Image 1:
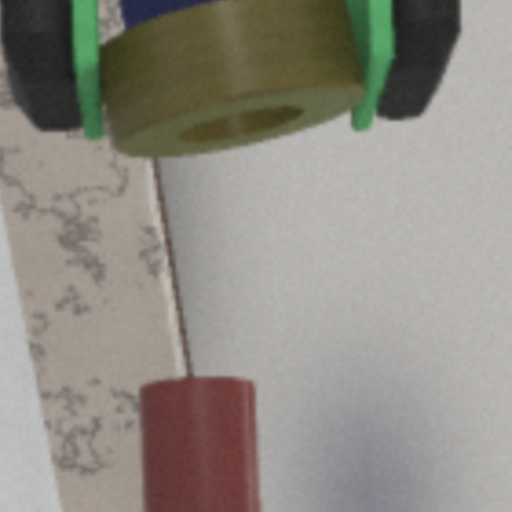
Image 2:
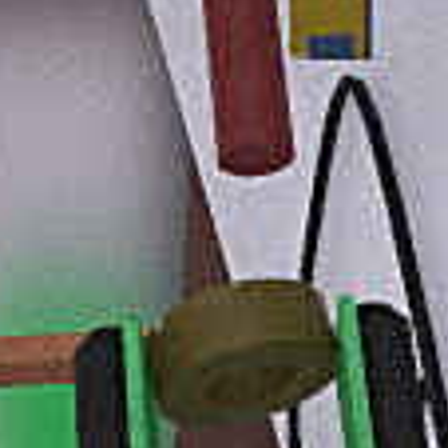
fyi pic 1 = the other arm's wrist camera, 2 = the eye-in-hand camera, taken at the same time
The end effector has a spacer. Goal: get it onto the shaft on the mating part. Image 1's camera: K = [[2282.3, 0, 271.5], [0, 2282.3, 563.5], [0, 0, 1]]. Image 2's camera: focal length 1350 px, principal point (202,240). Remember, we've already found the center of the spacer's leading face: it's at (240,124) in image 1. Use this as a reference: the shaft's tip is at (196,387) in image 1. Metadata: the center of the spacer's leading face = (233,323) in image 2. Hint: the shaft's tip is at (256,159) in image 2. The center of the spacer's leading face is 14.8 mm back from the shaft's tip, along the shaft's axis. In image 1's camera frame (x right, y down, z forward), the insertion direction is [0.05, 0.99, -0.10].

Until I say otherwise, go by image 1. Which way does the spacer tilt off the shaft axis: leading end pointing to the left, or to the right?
Right
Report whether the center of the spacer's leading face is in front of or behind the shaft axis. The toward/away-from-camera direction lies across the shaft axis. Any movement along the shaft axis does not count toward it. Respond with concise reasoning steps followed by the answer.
Image 1: leading end at (240,124), shaft at (196,387)
Image 2: leading end at (233,323), shaft at (256,159)
Let g be the gap along the axis, d the offset away from image 1's camera, and s the offset to the right in image 1
s ≈ 3.2 mm
In image 1 it looks 14.9 mm out along the axis: 0.98 g - 0.18 d = 14.9
In image 2 it looks 12.7 mm out along the axis: 0.9 g + 0.44 d - 0.03 s = 12.7
Solving: g = 14.9 mm, d = -1.5 mm
=> In front
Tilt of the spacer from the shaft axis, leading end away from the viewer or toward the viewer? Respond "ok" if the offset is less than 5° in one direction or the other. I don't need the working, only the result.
Away
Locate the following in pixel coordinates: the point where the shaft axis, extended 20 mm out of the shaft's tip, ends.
(180,47)
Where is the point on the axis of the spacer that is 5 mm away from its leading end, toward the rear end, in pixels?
(222,39)
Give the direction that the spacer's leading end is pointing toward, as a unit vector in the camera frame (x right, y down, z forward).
[0.21, 0.98, 0.01]
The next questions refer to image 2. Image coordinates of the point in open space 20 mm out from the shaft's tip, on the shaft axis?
(280,387)
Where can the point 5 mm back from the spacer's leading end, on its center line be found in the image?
(249,380)
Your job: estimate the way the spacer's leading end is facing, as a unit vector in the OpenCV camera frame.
[-0.24, -0.85, 0.48]
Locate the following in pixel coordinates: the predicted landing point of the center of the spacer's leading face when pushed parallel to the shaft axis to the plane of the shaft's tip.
(218,155)
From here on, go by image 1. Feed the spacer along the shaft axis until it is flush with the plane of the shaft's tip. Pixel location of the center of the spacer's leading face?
(253,380)
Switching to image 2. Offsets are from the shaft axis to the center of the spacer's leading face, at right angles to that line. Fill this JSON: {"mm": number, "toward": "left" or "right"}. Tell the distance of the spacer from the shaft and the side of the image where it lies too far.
{"mm": 3.2, "toward": "left"}
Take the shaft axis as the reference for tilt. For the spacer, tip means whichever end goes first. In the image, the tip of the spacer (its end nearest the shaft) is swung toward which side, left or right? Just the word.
left
